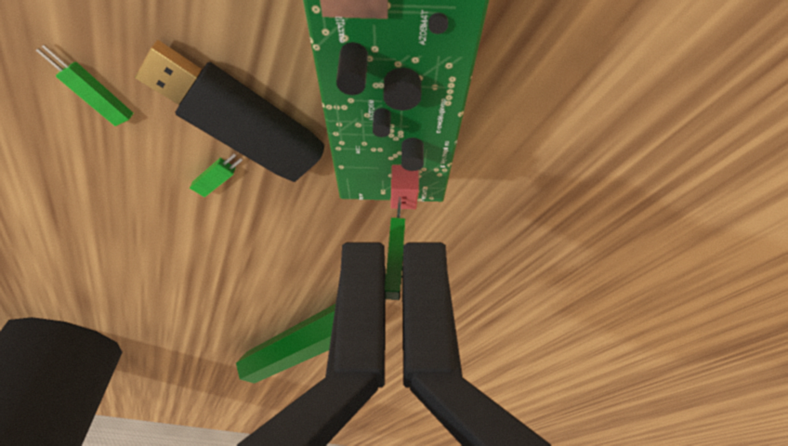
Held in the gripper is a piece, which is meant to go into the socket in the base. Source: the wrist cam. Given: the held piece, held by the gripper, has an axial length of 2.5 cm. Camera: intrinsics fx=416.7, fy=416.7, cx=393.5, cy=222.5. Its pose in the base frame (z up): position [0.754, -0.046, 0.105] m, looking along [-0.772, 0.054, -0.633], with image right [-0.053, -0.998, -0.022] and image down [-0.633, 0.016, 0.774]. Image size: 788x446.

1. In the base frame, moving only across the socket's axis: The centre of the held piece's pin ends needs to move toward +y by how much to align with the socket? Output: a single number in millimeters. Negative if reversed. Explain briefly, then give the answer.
Move to the right ≈ 1.1 mm, along [-0.05, -1.00, 0.00]
Move away from the viewer ≈ 0.4 mm, along [-0.98, 0.05, -0.18]
y: 1.1 × -1.0 + 0.4 × 0.05 = -1.1 mm
=> -1.1
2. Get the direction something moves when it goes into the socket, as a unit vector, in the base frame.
[0.18, -0.01, -0.98]
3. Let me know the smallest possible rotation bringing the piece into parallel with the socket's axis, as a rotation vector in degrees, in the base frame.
[3, 0, 1]
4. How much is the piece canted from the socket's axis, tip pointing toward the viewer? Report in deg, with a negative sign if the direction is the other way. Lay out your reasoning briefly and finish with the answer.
Tip at (399, 200)
20 mm back along its center line: (394, 273)
If it were straight, that would be at (398, 273)
The difference has a component of 0.1 px away from the viewer
At about 1.61 px/mm, that's 0.1 / 1.61 = 0.1 mm
Its tail end leans asin(0.1 / 20) = 0° that way
=> 0
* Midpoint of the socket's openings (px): (404, 200)
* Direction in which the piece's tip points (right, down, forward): [0.07, -0.88, 0.48]
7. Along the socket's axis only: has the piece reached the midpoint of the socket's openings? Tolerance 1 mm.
Yes
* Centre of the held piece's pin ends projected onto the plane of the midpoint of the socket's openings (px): (399, 199)
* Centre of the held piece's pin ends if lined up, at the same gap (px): (404, 201)
